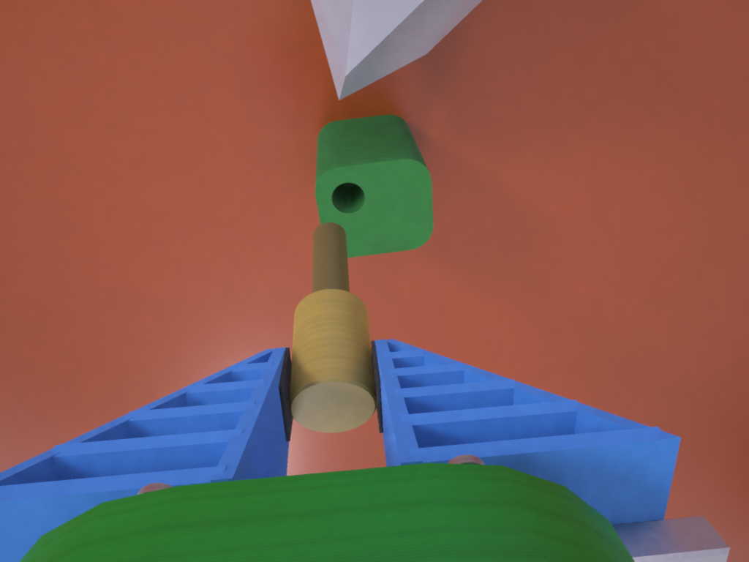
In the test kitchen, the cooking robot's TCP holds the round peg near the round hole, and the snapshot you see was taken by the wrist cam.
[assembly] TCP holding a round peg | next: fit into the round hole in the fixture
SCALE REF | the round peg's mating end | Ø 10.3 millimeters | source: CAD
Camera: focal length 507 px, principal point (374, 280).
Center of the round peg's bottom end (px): (329, 236)
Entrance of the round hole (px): (348, 198)
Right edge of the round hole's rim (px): (364, 197)
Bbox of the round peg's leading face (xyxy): [313, 222, 346, 249]
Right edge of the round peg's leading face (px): (346, 235)
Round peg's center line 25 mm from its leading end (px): (330, 288)
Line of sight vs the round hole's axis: 24 deg
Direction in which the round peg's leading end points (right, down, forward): [-0.08, -0.64, 0.76]
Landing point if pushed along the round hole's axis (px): (329, 215)
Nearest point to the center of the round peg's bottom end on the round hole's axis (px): (350, 217)
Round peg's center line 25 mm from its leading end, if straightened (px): (330, 280)

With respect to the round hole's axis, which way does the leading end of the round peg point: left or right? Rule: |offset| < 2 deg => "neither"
neither

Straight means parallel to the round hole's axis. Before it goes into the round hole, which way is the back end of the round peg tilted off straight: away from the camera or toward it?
The back end is tilted 6° away from the camera.

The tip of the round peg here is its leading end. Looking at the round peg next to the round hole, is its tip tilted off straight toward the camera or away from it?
Its tip is tilted off toward the camera.

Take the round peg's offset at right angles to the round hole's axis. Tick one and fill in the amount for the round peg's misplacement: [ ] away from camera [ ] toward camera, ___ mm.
Away from camera, 6.1 mm

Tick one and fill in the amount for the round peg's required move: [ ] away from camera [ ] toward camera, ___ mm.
Toward camera, 6.1 mm

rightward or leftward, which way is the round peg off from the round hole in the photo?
leftward

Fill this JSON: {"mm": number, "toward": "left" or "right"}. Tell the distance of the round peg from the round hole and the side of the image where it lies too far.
{"mm": 6.6, "toward": "left"}
